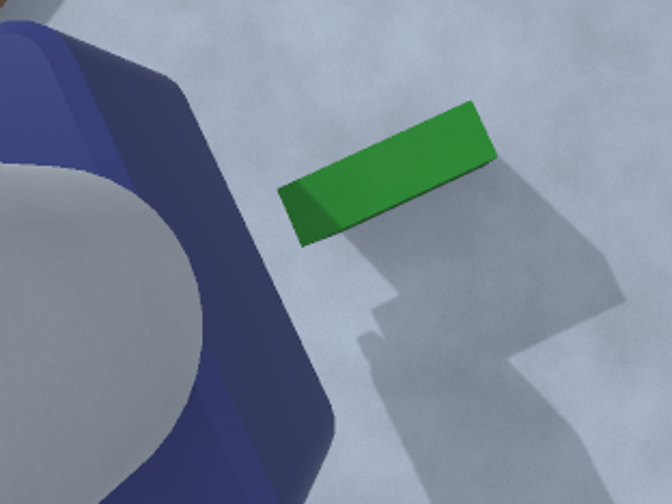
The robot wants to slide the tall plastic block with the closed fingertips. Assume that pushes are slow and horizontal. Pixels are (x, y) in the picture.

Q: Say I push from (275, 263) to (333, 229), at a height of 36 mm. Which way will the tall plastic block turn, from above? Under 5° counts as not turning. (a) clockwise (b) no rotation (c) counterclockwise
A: b
